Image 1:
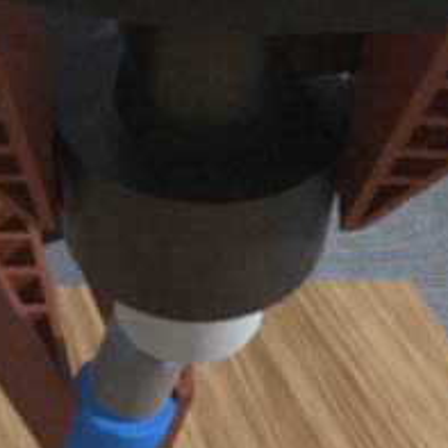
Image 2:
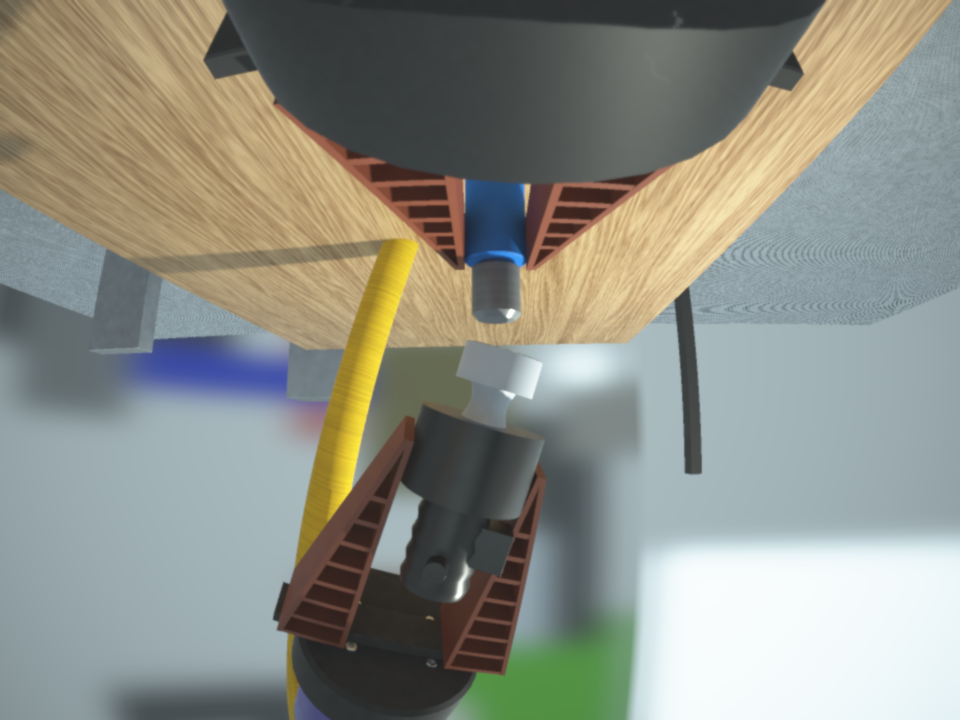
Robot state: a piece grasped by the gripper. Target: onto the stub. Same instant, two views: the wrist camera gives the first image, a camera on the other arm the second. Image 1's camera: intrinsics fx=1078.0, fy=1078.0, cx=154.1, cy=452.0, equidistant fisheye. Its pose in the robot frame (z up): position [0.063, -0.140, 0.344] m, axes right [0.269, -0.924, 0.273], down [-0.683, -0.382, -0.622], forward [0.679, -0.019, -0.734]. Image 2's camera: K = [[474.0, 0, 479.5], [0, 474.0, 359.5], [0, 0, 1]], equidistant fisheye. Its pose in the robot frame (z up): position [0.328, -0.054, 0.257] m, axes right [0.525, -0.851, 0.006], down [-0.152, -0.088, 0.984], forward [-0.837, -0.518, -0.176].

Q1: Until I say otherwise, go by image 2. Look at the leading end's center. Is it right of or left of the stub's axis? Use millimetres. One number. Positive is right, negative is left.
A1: 2.5
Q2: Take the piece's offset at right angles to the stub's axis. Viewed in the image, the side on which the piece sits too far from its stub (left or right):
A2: Right
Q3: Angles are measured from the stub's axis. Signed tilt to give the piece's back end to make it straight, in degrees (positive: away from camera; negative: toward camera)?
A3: -4°
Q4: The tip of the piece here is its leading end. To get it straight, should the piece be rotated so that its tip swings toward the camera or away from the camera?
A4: Away from the camera
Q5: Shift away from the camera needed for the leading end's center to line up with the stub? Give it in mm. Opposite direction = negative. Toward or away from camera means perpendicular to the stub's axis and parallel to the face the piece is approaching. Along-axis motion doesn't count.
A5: -3.2
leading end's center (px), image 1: [188, 303]
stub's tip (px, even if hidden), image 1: [153, 326]
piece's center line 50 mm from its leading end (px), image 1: [203, 86]
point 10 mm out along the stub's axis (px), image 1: [170, 288]
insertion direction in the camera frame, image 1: [-0.28, 0.58, 0.77]
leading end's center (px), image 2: [504, 351]
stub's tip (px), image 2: [496, 320]
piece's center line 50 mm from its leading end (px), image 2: [459, 498]
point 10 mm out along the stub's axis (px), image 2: [496, 351]
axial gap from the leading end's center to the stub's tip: 9.5 mm
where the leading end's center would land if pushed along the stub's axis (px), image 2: [504, 322]
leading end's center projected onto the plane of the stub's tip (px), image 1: [171, 339]
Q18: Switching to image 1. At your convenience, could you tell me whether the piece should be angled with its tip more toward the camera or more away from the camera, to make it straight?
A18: Toward
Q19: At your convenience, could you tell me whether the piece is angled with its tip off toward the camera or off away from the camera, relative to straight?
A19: Away
